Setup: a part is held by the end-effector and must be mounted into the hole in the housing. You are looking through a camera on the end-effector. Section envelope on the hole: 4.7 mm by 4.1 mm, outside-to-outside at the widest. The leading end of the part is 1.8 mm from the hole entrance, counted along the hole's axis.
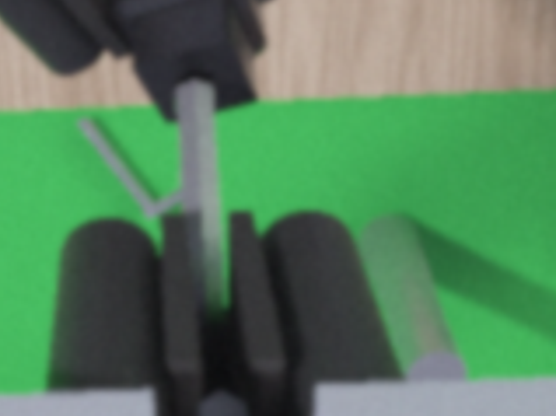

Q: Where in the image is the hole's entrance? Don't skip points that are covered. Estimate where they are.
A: [196, 85]

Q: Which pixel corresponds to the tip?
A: [194, 90]

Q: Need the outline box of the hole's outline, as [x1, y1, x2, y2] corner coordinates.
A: [173, 71, 219, 98]

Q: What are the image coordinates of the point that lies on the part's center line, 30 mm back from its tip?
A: [211, 395]

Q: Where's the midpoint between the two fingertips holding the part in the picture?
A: [206, 330]

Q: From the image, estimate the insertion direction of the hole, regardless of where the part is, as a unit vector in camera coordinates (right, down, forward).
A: [-0.04, -0.89, 0.45]

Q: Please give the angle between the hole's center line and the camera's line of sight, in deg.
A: 54°

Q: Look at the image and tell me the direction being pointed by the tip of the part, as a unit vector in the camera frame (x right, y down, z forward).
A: [-0.02, -0.91, 0.42]

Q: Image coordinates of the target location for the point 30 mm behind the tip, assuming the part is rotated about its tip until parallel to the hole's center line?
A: [218, 391]

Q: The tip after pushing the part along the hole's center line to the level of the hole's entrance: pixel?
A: [192, 75]

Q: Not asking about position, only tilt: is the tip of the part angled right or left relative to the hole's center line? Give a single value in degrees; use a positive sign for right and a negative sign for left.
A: 1

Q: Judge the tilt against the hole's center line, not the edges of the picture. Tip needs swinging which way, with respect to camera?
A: Away from the camera.

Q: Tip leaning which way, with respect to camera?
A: Toward the camera.

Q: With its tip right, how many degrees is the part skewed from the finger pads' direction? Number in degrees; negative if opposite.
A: 0

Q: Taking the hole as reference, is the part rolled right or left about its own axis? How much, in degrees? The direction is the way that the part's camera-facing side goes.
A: Unclear from this view: probably between 3° right and 37° right. A closer look or another angle would help.
